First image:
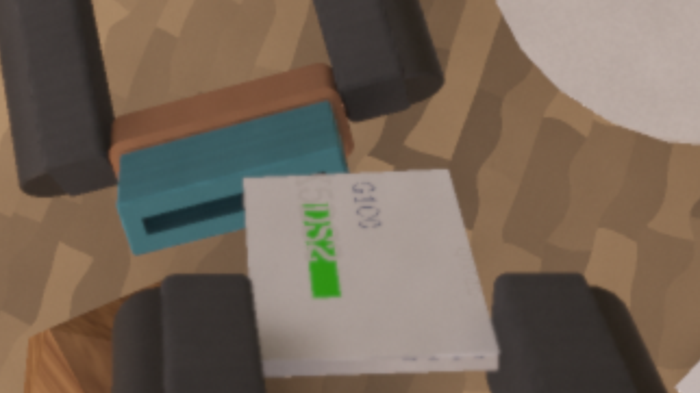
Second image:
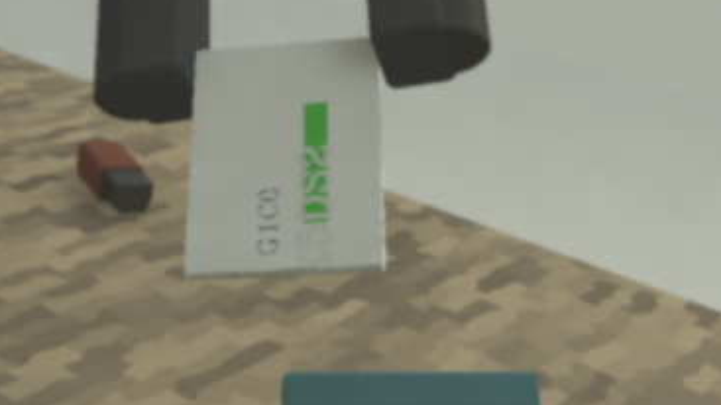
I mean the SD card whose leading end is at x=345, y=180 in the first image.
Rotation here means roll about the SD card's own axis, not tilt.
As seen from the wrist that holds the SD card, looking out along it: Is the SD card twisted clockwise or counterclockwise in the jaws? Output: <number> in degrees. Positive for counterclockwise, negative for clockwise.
4.3
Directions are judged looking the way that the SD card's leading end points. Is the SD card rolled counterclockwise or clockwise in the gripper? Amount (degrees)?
Counterclockwise, 4.3 deg
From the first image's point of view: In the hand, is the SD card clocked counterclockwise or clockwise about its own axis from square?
Counterclockwise
